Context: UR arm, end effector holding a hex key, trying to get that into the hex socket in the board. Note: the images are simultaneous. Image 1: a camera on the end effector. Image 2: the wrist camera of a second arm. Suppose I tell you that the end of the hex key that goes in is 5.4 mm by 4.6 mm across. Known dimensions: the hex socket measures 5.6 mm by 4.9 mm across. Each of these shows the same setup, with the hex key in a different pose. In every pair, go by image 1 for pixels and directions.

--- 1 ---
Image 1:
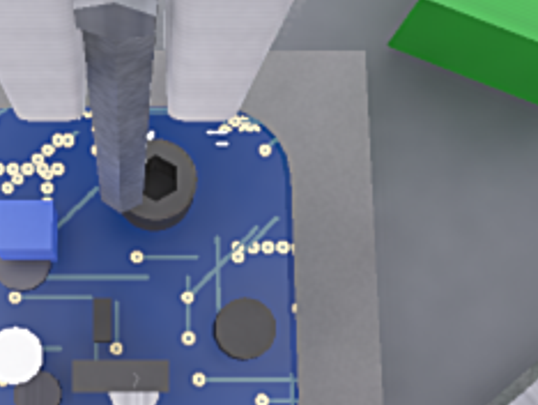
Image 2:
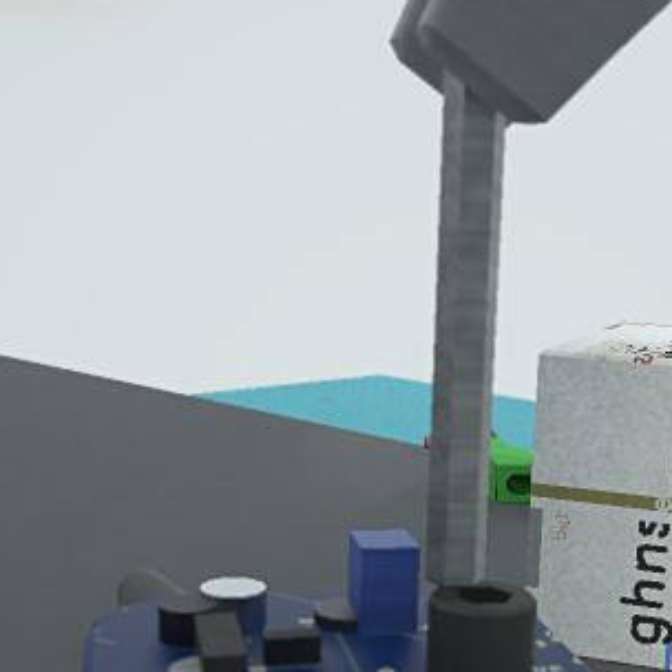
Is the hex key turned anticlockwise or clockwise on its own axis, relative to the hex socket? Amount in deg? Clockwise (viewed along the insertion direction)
5° clockwise
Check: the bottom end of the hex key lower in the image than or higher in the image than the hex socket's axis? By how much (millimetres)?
1.6 mm lower
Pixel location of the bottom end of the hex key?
(122, 191)
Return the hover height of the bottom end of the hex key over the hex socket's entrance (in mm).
0.2

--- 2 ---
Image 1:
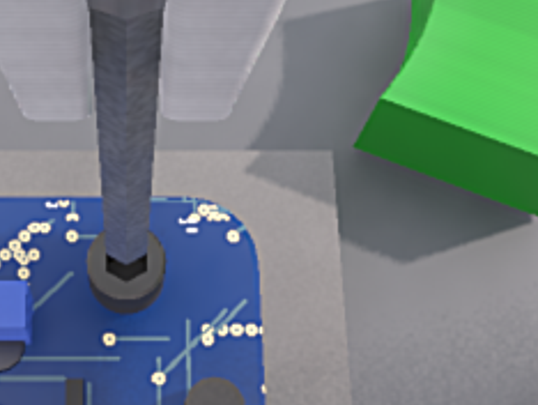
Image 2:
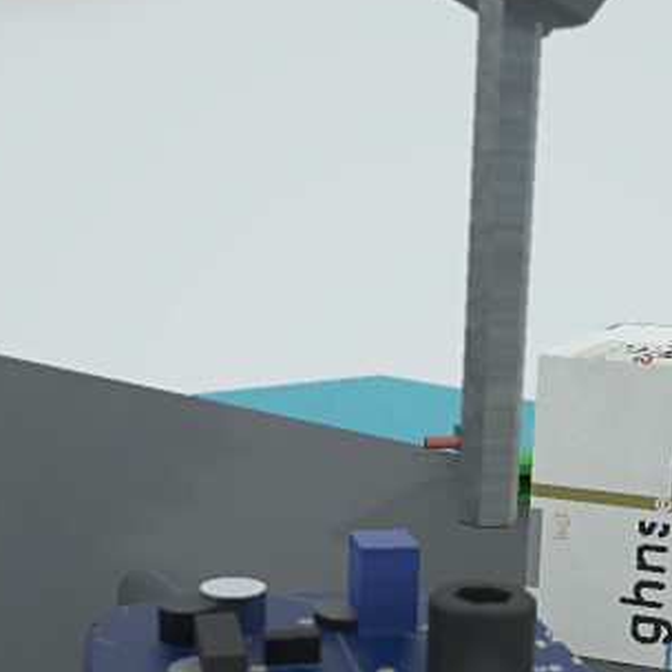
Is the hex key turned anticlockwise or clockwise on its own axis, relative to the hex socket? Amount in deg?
0°
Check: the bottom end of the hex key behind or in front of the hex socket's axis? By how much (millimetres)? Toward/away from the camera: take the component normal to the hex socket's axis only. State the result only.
0.0 mm
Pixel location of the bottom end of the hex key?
(126, 242)
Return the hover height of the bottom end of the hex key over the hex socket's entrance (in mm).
6.5

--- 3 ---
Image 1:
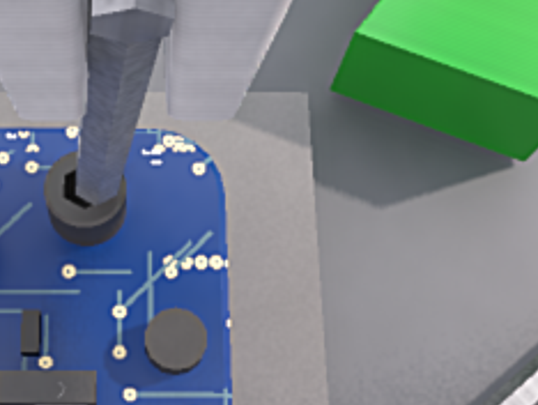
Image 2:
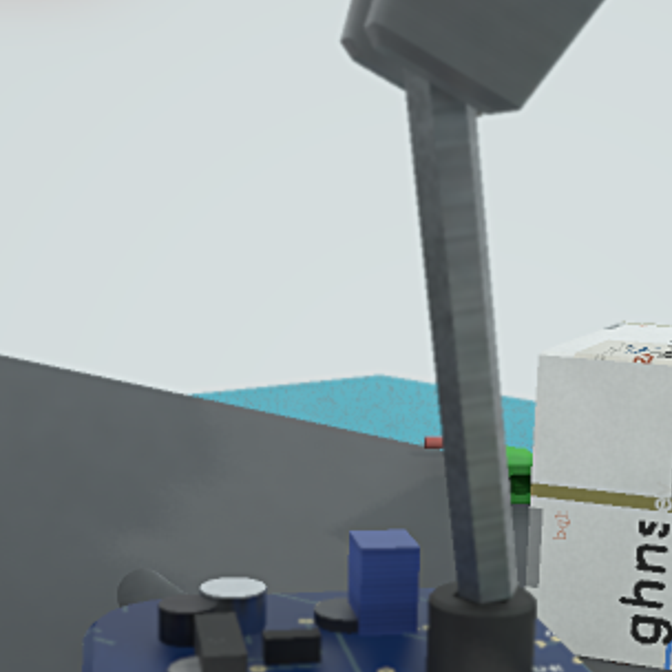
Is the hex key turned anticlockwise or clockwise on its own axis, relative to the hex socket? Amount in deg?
0°
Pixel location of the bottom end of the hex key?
(96, 183)
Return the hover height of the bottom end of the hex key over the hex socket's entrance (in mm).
0.5
